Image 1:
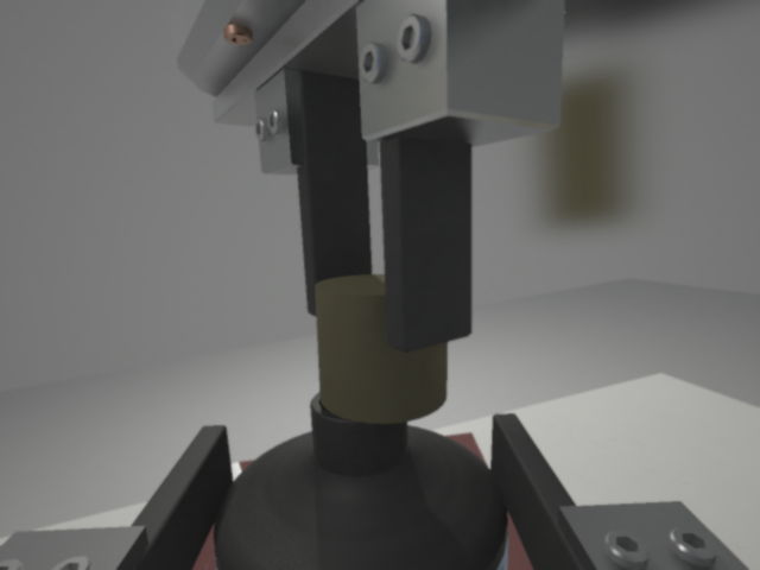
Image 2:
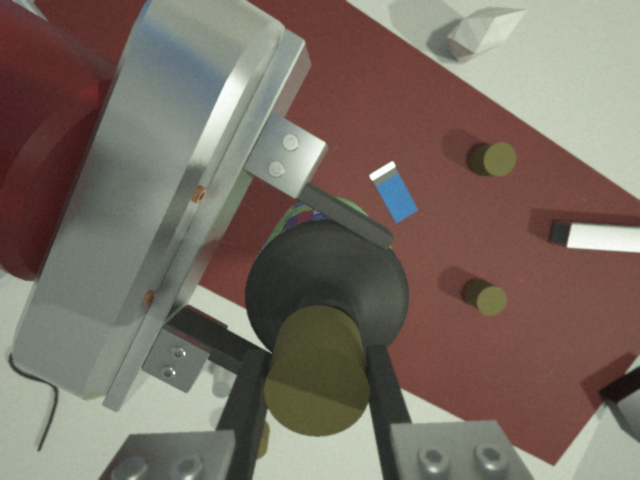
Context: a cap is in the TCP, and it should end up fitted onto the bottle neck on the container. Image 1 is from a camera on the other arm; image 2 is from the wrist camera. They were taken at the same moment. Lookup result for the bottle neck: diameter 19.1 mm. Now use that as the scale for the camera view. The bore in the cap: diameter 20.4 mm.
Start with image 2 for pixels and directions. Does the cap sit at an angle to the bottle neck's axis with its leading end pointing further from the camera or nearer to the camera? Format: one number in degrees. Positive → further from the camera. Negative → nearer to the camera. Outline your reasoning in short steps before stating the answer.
Leading end at [318, 343]
20 mm back along its center line: [317, 387]
If it were straight, that would be at [318, 387]
The difference has a component of 0.7 px further from the camera
At about 3.61 px/mm, that's 0.7 / 3.61 = 0.2 mm
Its rear end leans asin(0.2 / 20) = 1° that way, so its leading end points nearer to the camera
Answer: -1

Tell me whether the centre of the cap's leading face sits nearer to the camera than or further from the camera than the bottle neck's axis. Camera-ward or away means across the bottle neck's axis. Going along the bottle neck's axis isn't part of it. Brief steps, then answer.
Image 2: leading end at [318, 343], bottle neck at [328, 329]
Image 1: leading end at [383, 394], bottle neck at [359, 398]
Let g be the gap along the axis, d the offset away from image 2's camera, and s the offset to the right in image 2
s ≈ -2.7 mm
In image 2 it looks 3.8 mm out along the axis: 0.47 g + 0.88 d + 0.02 s = 3.8
In image 1 it looks 0.5 mm out along the axis: 0.91 g + 0.19 d + 0.36 s = 0.5
Solving: g = 0.8 mm, d = 4.0 mm
Answer: further
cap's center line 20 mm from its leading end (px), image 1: [382, 294]
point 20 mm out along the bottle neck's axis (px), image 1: [354, 298]
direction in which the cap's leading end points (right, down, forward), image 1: [0.01, 0.98, 0.19]
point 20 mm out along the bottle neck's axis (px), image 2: [329, 370]
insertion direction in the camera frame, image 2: [0.00, -0.26, 0.96]
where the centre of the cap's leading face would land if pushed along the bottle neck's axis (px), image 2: [318, 342]
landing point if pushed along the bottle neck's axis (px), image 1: [383, 397]

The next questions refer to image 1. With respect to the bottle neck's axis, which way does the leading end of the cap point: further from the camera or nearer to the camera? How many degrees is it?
0 deg
